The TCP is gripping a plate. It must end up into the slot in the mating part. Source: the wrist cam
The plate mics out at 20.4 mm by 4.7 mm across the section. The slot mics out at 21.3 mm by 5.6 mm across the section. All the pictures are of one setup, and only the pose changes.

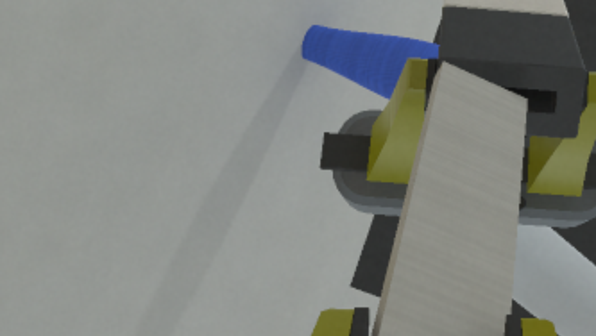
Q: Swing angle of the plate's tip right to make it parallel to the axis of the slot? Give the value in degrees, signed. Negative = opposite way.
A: -6
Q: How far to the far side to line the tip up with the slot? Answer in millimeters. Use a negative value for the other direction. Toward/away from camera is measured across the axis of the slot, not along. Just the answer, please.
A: 5.4
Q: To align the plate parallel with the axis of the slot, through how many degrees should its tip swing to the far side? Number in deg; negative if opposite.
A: 10
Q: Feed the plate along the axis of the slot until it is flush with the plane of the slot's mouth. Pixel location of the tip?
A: x=481, y=79

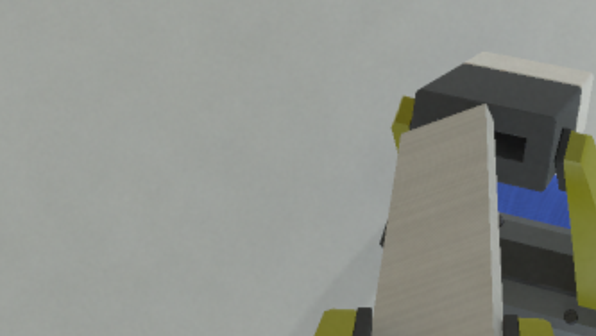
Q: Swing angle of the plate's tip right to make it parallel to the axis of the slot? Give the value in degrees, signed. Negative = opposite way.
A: 16
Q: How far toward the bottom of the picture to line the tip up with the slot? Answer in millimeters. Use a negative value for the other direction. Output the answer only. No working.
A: 3.9
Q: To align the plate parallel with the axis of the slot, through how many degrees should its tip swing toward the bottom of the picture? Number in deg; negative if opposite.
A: 14
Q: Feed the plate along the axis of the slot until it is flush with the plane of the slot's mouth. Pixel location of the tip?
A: x=453, y=121
